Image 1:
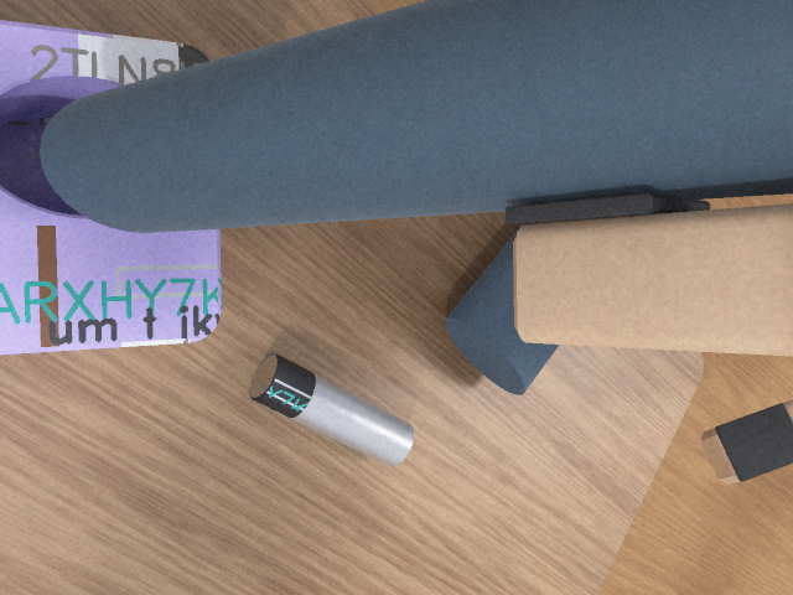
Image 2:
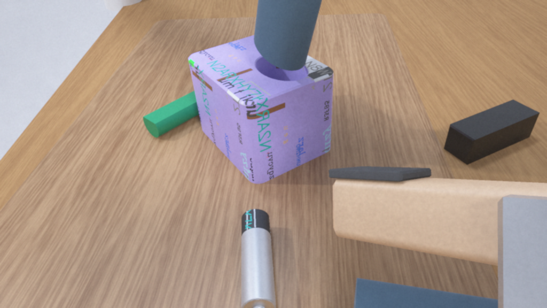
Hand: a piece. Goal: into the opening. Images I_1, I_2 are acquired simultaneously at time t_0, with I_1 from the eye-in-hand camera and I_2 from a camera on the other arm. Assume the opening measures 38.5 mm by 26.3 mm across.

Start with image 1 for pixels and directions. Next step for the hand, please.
Tilt the piece's tail end 19° left, pivoting on its tip. Move the piece 6.2 mm left and 4.4 mm up in the image. Then push it straight in.
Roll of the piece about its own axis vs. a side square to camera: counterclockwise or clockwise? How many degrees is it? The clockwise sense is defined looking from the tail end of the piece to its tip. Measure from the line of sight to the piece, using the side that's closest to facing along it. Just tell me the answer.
clockwise, 13°
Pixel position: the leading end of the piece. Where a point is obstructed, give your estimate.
[141, 163]
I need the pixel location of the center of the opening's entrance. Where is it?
[90, 146]
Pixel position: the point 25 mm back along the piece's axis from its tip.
[231, 148]
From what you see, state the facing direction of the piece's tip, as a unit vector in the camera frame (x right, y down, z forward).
[-0.77, -0.02, 0.64]
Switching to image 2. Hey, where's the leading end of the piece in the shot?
[279, 48]
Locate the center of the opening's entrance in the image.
[281, 66]
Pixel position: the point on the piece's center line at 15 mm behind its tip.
[284, 24]
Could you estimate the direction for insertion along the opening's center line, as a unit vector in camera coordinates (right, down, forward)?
[0.06, 0.78, 0.62]
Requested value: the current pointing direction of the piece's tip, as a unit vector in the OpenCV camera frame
[-0.13, 0.58, 0.81]
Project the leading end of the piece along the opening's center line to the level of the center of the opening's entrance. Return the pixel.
[280, 72]
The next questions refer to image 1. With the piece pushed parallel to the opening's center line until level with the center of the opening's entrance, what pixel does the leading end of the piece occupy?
[124, 171]
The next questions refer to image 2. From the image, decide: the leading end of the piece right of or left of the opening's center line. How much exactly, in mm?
left, 0.4 mm
